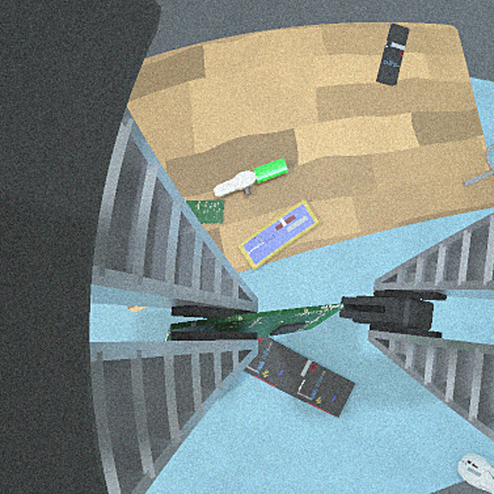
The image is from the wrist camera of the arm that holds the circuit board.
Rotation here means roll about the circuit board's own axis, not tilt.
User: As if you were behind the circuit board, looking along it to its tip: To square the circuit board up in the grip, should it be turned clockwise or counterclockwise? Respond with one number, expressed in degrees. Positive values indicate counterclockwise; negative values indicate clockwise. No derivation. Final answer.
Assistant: -16.7
